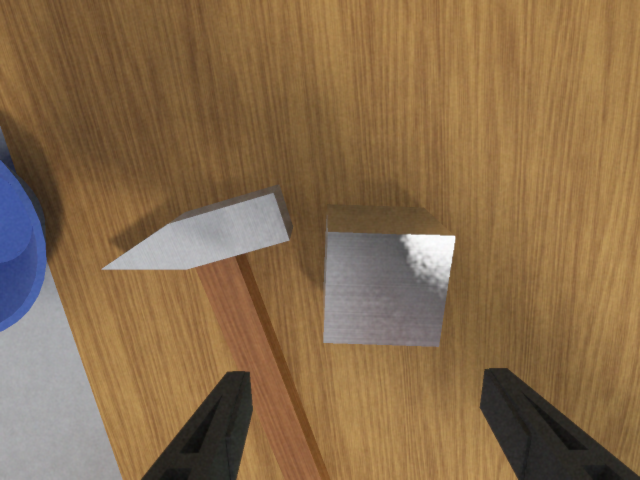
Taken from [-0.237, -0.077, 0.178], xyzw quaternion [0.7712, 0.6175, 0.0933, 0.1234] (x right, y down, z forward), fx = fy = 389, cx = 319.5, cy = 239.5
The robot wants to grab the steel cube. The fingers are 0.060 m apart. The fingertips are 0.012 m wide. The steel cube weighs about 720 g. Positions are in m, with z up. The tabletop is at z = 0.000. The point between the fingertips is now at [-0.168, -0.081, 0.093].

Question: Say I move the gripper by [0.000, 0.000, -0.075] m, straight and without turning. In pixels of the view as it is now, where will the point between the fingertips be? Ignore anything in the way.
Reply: [348, 276]

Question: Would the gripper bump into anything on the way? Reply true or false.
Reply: true

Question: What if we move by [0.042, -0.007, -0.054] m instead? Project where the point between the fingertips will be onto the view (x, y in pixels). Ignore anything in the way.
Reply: [355, 387]

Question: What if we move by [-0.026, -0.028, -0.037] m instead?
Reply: [258, 266]

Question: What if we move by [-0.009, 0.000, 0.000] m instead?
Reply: [359, 360]

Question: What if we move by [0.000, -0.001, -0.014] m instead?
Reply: [356, 357]
